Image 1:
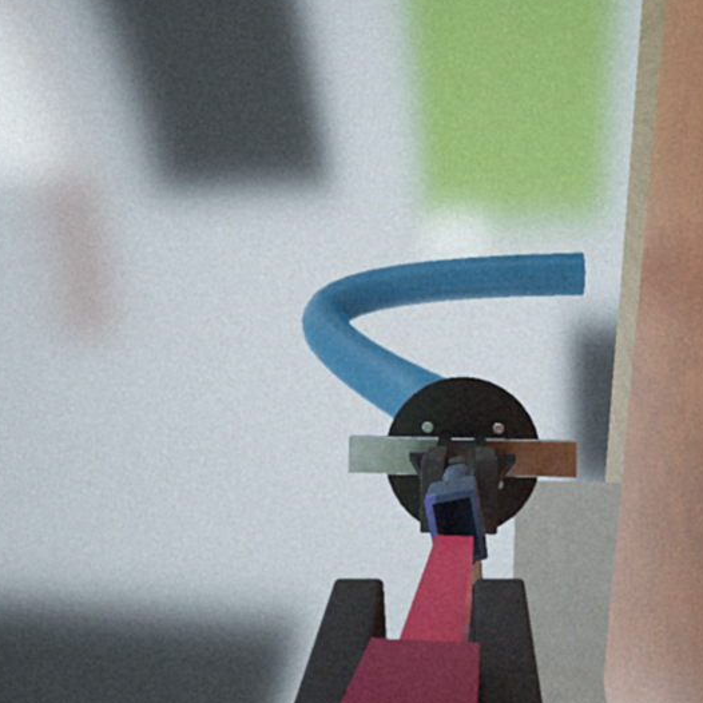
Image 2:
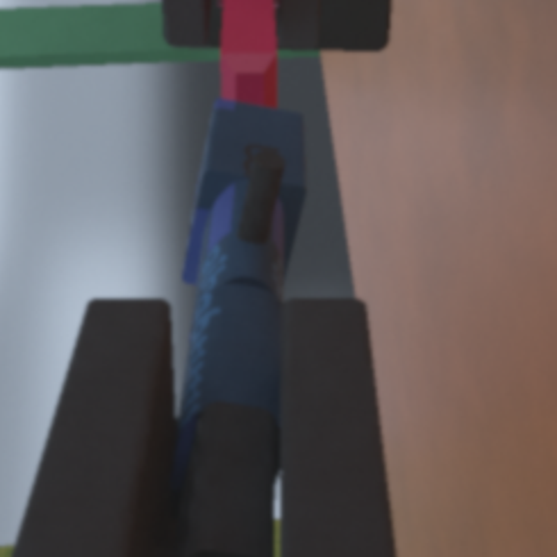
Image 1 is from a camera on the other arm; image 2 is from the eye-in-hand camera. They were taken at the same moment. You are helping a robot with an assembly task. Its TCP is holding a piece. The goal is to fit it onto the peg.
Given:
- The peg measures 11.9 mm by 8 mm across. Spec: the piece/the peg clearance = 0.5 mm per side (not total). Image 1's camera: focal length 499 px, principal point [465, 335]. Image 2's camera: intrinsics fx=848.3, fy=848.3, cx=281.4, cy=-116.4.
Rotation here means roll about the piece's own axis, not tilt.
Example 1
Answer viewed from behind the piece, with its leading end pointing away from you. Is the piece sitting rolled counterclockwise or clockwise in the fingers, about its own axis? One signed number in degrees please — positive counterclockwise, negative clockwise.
-12
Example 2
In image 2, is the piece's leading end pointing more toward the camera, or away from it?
Away
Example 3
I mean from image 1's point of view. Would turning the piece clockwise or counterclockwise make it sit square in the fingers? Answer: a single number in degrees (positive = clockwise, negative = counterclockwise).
12
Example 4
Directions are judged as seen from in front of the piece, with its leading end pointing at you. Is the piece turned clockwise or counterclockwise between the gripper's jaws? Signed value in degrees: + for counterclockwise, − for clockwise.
12
